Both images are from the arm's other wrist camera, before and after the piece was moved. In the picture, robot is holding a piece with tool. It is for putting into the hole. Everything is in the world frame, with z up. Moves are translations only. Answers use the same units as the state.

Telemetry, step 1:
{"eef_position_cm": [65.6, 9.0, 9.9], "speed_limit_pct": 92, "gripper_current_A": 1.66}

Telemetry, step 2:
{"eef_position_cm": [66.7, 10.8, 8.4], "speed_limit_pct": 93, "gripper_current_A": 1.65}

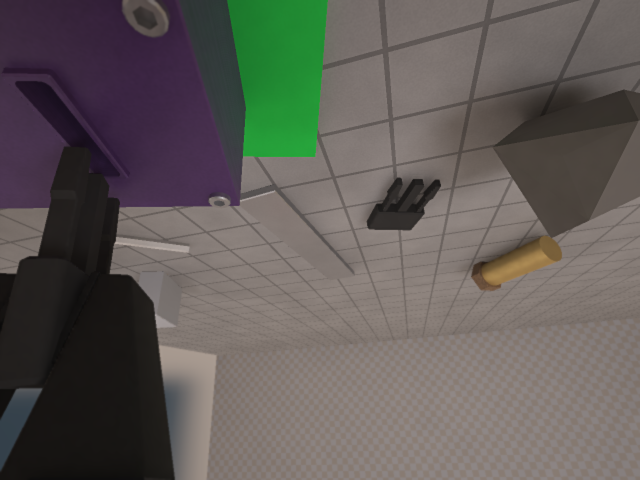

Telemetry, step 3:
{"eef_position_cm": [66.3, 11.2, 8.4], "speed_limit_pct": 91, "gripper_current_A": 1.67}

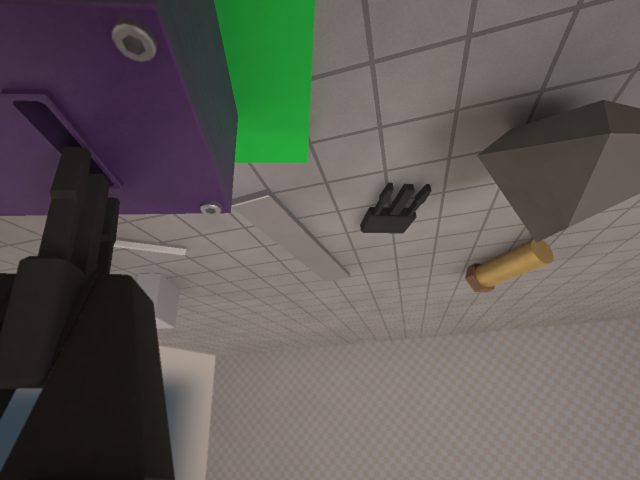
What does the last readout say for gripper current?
1.67 A

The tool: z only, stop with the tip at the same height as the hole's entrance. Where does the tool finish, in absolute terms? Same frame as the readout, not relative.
[66.3, 11.2, 8.3]

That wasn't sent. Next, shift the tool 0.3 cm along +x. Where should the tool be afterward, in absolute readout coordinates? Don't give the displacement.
[66.6, 11.2, 8.4]

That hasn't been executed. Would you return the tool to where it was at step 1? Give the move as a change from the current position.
[-0.7, -2.2, 1.5]
